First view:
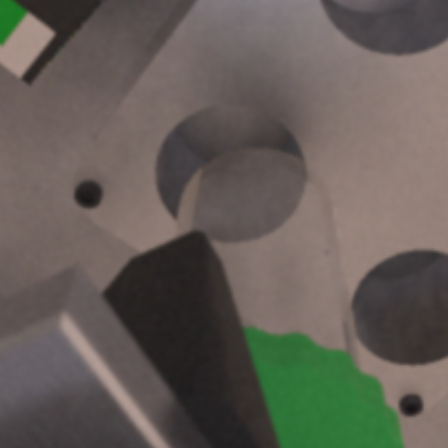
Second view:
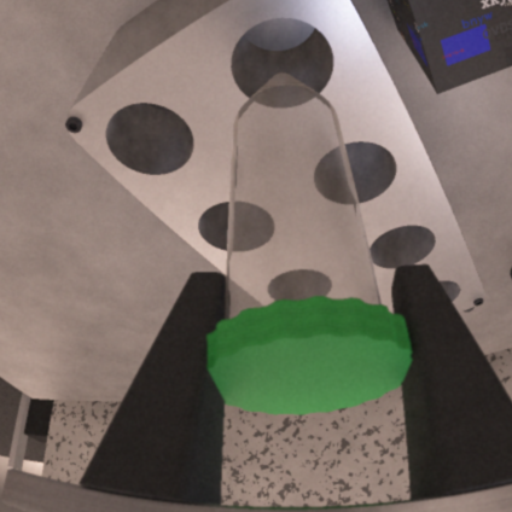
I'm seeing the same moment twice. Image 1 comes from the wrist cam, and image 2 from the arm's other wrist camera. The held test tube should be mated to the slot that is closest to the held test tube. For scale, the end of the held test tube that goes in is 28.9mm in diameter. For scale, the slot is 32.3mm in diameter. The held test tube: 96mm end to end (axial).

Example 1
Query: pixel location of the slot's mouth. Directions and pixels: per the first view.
(230, 176)
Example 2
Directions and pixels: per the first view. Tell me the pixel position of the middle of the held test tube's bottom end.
(257, 167)
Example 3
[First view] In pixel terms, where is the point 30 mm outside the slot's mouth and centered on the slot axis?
(224, 240)
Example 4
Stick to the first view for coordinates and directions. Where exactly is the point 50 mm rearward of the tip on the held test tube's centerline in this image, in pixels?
(255, 285)
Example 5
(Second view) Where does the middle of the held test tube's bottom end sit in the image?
(282, 82)
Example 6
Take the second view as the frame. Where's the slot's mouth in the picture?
(282, 65)
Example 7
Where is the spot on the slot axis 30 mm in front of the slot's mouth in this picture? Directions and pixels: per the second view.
(288, 120)
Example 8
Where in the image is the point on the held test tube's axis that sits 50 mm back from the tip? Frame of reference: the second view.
(292, 192)
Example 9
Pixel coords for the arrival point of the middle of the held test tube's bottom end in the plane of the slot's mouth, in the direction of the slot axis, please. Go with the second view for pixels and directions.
(282, 82)
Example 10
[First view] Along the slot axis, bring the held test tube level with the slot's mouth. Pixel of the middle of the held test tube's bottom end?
(257, 167)
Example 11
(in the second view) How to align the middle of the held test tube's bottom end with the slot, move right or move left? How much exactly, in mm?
right, 0.7 mm
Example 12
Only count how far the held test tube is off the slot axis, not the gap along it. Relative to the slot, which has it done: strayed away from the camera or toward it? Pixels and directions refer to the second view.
away
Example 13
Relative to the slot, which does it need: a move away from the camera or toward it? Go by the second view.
toward
